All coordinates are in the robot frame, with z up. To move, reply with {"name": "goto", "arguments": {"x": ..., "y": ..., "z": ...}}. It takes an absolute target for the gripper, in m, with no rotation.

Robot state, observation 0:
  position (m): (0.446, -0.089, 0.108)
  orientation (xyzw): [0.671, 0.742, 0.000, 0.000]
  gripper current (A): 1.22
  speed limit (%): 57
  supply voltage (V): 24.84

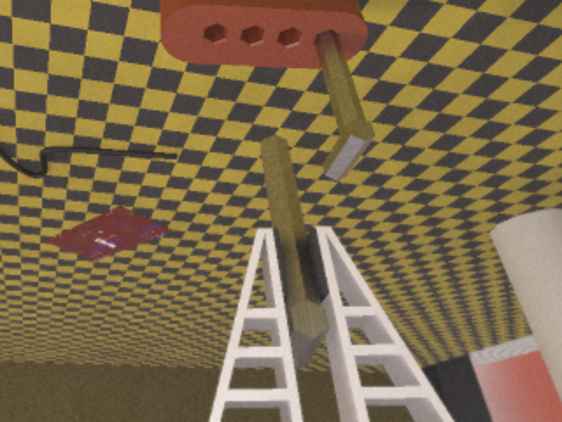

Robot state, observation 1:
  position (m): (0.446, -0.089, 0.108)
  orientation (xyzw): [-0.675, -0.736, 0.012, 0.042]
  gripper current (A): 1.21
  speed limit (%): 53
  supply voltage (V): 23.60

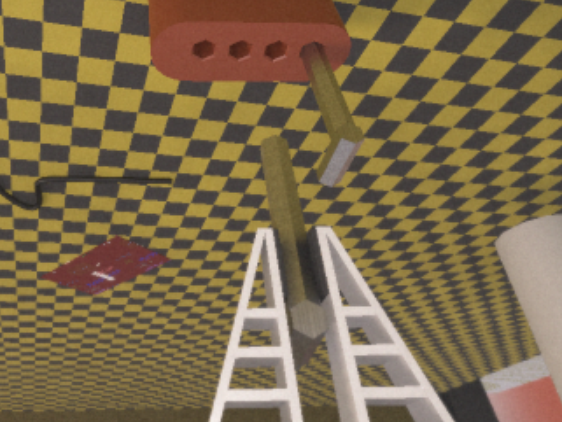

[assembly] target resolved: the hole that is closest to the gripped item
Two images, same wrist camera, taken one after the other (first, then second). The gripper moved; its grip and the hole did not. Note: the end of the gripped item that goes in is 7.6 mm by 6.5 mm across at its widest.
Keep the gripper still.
{"name": "goto", "arguments": {"x": 0.446, "y": -0.089, "z": 0.108}}
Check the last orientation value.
[-0.675, -0.736, 0.012, 0.042]
